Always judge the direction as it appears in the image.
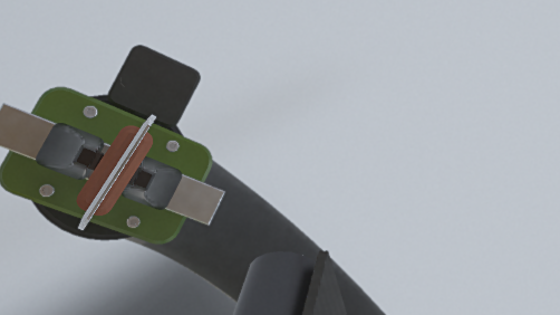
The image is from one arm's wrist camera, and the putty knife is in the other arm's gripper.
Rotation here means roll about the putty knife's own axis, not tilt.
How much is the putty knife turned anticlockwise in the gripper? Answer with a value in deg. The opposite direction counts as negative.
-4.7
